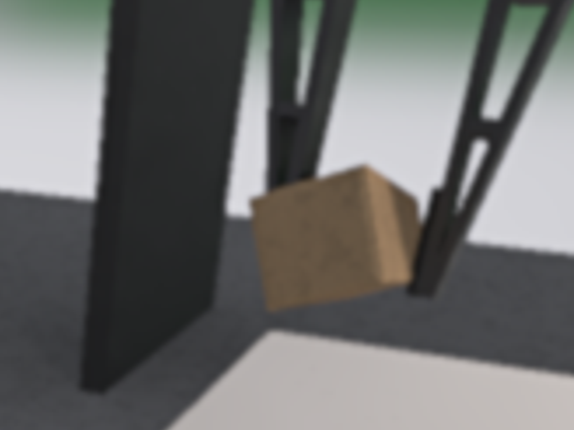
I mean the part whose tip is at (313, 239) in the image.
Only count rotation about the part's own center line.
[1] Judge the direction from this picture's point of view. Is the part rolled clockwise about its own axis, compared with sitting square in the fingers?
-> no

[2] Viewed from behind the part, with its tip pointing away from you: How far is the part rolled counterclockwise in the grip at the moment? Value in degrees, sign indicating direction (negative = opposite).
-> -22
